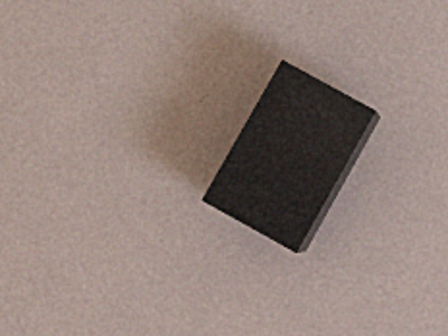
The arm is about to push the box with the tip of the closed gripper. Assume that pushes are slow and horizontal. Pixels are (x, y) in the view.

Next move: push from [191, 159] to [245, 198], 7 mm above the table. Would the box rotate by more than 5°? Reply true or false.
true
